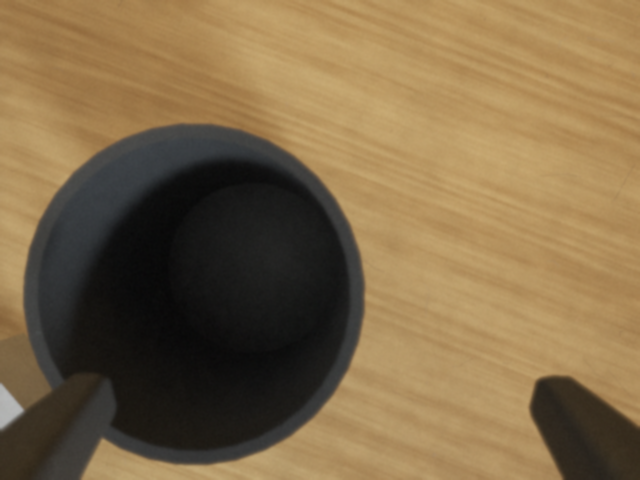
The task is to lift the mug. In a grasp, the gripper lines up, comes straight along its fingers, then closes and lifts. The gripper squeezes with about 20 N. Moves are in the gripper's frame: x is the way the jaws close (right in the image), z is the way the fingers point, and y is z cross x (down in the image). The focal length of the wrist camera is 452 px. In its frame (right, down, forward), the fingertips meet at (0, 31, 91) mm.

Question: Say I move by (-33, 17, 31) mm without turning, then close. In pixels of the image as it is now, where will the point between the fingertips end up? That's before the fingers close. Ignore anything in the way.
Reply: (204, 357)

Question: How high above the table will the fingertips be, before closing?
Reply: 76 mm

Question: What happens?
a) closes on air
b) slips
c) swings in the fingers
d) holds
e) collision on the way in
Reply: d

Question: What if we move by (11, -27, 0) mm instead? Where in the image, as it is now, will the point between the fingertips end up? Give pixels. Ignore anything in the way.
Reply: (385, 276)

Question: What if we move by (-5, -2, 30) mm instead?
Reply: (304, 302)

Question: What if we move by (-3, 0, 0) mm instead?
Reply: (309, 393)

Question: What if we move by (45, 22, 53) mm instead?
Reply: (459, 325)
